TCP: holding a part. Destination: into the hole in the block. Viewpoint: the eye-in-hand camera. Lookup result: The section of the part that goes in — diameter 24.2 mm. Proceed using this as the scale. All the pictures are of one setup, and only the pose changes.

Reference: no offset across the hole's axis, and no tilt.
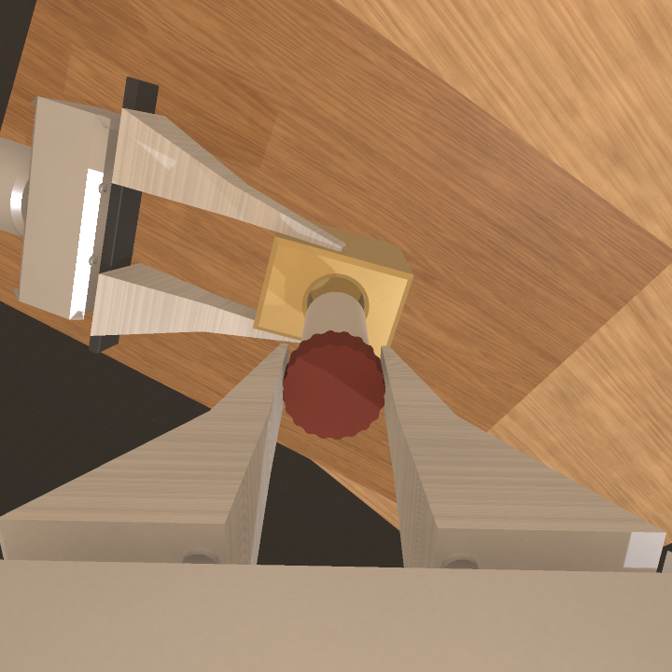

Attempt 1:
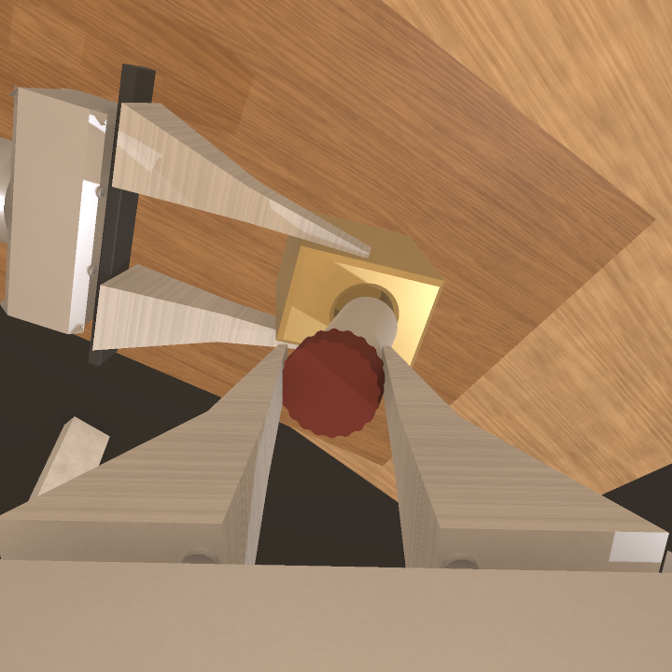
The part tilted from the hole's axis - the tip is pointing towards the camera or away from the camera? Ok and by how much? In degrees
Away, 14 deg
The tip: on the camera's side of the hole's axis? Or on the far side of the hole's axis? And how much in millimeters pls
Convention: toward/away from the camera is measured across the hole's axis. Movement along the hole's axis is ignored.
Far side, 0.2 mm
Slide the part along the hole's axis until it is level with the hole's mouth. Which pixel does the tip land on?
[364, 316]
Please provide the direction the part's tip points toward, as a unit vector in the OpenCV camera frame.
[0.22, -0.29, 0.93]

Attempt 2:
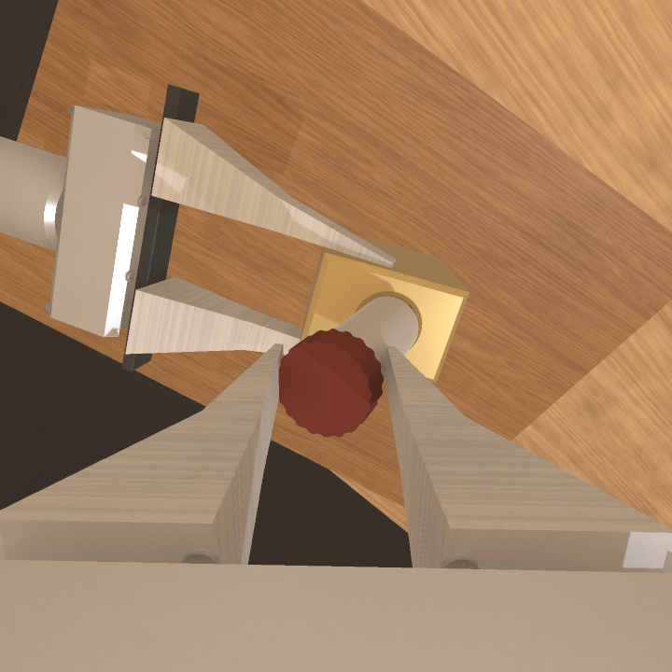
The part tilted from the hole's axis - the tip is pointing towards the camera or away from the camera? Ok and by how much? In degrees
Away, 7 deg
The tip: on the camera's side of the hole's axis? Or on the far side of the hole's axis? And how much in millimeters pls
Camera's side, 2.9 mm
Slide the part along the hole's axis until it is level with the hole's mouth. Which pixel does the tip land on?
[387, 318]
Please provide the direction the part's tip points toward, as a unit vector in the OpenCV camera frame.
[0.37, -0.29, 0.88]

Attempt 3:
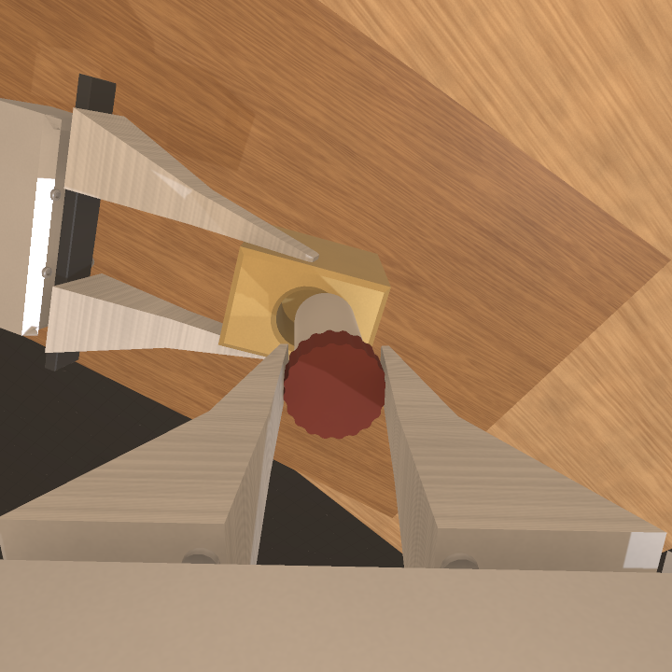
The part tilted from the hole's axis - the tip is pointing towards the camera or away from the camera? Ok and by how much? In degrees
Away, 1 deg
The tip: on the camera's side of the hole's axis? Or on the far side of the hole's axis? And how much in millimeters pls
Camera's side, 0.7 mm
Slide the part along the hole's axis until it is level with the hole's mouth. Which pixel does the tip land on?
[324, 320]
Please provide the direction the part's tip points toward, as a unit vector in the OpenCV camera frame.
[-0.06, -0.32, 0.94]

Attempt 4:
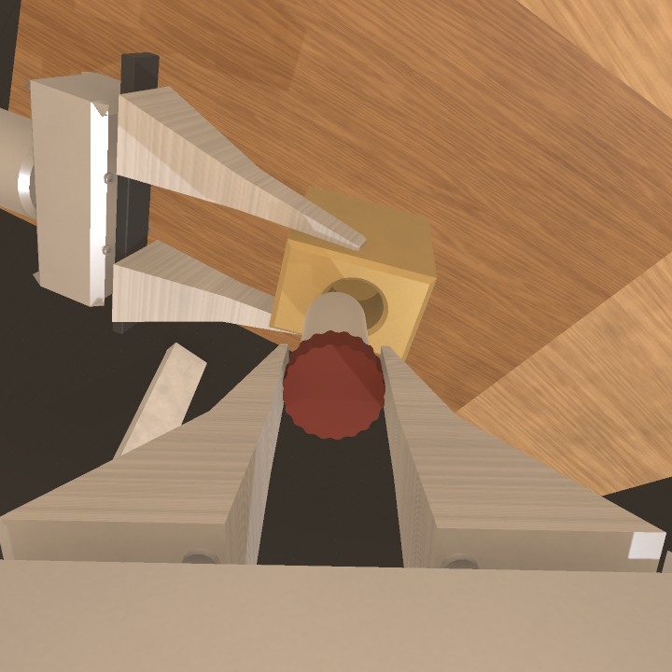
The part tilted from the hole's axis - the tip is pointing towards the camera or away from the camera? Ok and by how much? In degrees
Away, 13 deg
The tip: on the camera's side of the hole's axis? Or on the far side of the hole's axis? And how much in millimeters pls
Far side, 1.0 mm
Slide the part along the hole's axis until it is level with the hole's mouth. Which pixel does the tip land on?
[337, 308]
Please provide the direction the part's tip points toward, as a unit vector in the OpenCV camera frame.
[0.01, -0.33, 0.94]
